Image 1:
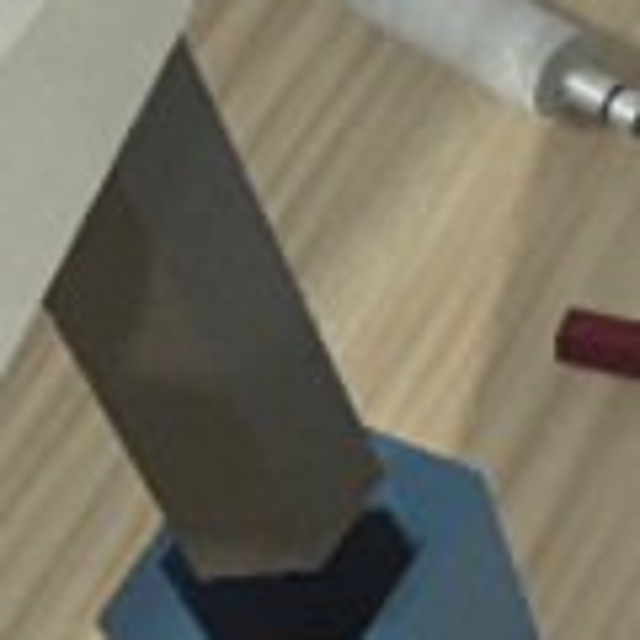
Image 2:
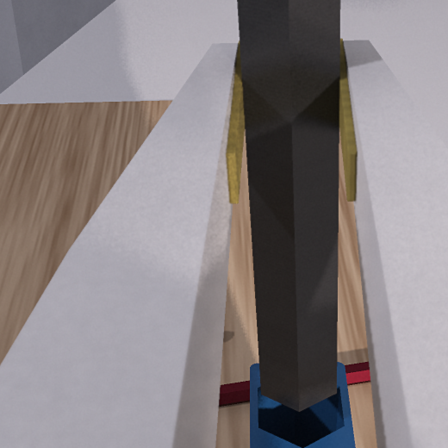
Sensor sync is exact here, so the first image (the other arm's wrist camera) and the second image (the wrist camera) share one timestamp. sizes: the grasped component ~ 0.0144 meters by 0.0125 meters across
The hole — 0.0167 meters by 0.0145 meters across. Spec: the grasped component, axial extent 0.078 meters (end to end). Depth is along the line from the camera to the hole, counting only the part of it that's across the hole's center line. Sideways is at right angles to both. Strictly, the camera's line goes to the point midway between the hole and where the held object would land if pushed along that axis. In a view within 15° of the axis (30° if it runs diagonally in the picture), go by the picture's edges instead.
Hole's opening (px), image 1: (293, 551)
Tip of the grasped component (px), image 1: (268, 485)
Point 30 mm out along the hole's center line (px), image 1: (172, 283)
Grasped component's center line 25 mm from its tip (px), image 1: (145, 246)
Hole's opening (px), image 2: (300, 406)
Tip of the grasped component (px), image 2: (298, 376)
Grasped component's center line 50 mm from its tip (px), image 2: (292, 124)
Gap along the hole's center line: 6.7 mm
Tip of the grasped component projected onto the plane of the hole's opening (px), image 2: (297, 403)
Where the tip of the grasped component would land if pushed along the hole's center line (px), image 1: (293, 540)
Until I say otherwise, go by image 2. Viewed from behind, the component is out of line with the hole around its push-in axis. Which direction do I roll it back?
Counterclockwise
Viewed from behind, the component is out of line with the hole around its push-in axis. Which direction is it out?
Clockwise
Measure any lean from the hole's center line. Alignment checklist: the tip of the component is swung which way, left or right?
right
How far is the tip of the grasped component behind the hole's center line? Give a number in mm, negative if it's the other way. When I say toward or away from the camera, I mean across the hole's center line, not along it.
0.6
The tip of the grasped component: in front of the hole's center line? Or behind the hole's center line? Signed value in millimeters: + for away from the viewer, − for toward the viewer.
0.6
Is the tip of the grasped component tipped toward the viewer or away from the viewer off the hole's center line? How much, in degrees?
0°
